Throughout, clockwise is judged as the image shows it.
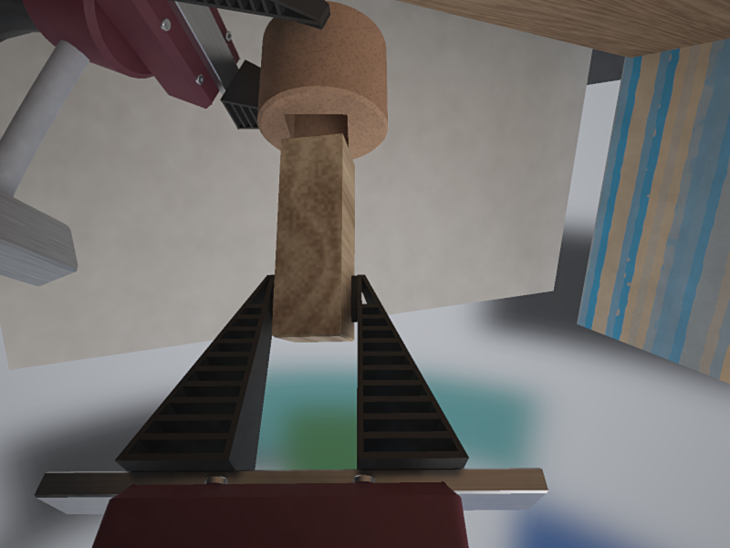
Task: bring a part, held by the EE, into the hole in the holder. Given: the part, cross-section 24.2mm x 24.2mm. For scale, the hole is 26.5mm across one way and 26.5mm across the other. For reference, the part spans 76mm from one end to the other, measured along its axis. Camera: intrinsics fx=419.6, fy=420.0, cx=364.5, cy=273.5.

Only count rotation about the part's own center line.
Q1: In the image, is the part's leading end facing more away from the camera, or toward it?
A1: away

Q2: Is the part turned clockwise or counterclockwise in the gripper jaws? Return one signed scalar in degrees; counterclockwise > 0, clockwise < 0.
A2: 10
